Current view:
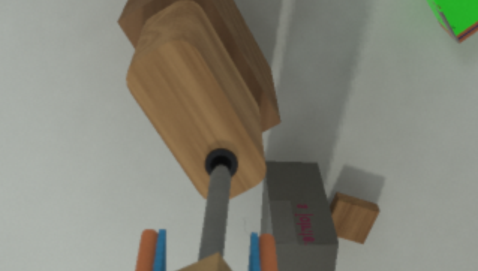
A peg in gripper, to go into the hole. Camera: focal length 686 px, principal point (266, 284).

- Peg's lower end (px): (221, 171)
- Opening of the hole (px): (221, 165)
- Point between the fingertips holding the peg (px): (207, 267)
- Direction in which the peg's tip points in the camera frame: [0.01, -0.64, 0.77]
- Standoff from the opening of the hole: 10.9 mm
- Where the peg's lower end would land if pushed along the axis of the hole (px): (221, 153)
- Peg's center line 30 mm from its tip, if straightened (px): (221, 232)

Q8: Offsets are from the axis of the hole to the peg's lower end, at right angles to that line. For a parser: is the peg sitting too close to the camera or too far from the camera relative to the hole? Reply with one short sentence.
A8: It is too close to the camera.

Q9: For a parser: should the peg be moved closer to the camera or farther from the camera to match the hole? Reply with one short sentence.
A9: It should be moved farther from the camera.

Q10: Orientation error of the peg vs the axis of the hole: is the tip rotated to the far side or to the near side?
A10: Near side

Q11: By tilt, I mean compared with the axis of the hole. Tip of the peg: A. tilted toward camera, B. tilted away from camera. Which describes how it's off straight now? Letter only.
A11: A
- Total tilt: 6.3 deg
